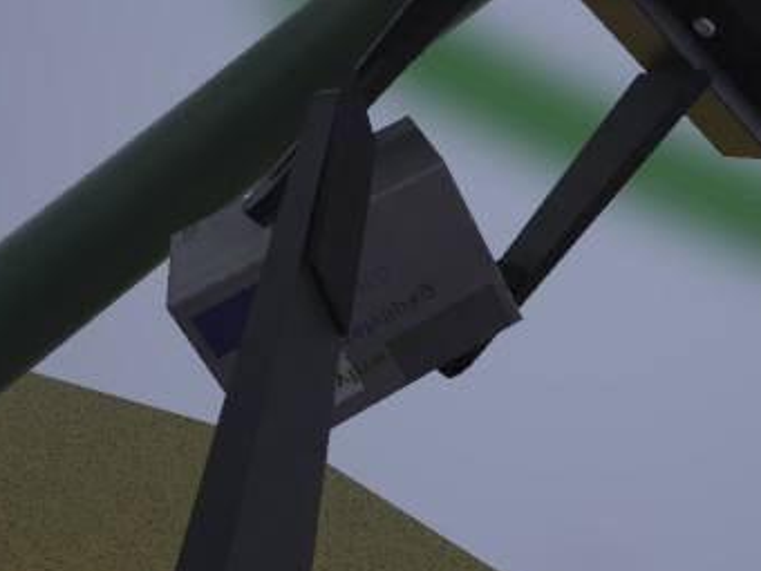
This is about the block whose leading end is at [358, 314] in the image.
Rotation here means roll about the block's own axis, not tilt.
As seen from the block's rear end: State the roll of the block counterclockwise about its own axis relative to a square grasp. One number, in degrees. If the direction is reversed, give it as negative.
19

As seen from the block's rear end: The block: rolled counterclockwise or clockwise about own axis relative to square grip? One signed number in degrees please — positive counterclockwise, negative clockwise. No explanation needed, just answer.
19

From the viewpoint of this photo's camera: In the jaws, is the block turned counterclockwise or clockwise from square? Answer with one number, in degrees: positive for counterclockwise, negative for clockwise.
-19

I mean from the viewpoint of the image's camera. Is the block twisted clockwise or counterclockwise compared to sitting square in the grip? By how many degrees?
clockwise, 19 deg
